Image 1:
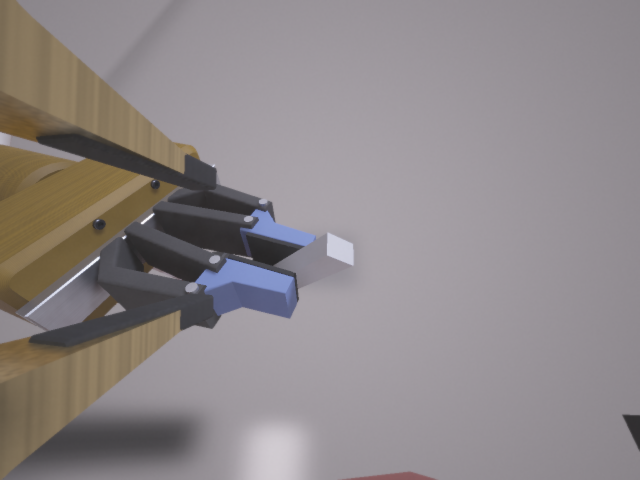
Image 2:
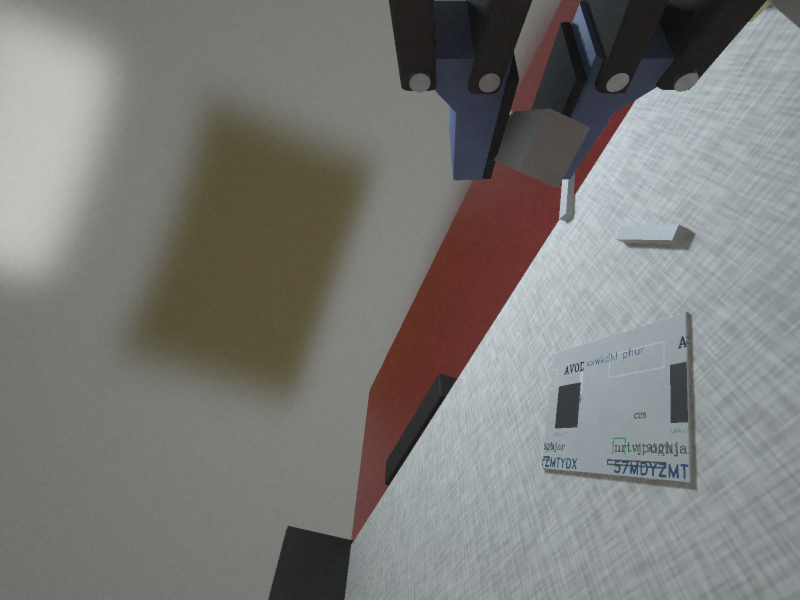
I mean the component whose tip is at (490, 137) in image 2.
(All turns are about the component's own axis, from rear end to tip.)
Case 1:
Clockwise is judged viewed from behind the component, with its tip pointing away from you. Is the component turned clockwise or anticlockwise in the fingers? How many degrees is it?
22° clockwise

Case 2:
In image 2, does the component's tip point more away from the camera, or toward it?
away

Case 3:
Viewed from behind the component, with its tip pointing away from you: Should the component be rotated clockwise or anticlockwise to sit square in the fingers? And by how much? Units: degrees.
22° anticlockwise

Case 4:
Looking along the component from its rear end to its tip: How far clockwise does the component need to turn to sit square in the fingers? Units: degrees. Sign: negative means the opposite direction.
-22
